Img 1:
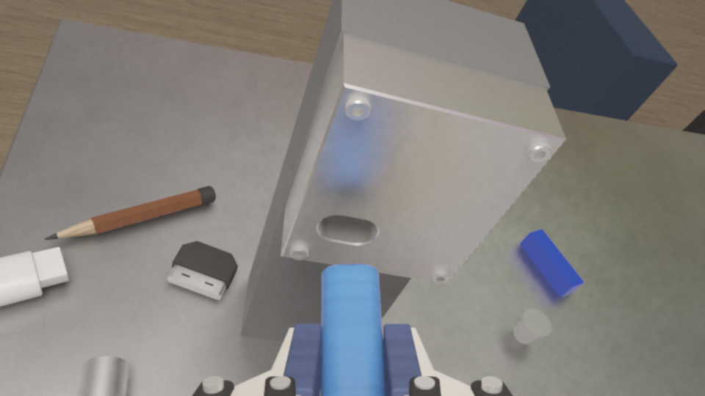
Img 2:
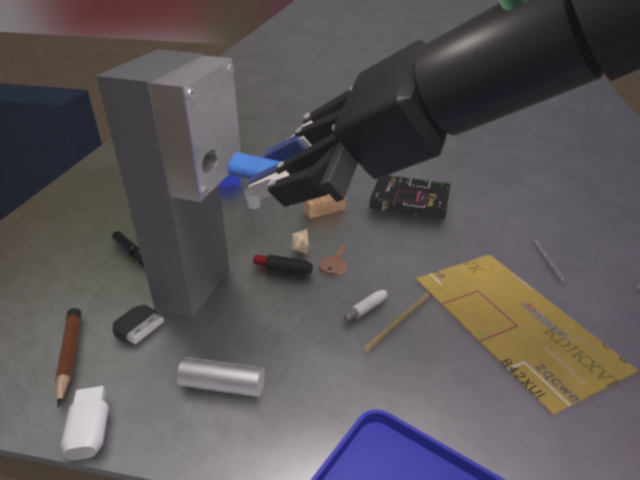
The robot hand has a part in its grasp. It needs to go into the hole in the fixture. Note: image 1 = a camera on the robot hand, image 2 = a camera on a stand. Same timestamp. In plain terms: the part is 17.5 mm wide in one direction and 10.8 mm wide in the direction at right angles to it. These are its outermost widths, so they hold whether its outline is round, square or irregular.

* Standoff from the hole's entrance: 16 mm
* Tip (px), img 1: (350, 271)
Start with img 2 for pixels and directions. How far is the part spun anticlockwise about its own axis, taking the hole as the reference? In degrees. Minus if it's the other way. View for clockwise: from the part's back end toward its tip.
17
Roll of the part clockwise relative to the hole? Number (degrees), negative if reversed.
-17
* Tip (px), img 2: (232, 163)
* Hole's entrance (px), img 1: (347, 230)
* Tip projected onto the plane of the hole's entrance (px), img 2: (210, 160)
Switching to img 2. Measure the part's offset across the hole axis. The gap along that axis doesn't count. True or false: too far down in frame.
False
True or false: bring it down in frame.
True
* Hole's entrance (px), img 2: (210, 161)
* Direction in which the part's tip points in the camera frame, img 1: [-0.03, -0.81, 0.59]
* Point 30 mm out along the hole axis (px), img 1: (348, 312)
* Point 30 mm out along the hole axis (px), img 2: (250, 168)
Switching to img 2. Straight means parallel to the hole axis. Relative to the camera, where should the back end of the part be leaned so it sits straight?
Toward the camera
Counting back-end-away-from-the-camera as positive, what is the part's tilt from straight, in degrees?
5 degrees
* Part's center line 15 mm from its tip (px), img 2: (253, 168)
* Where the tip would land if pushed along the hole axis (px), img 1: (349, 229)
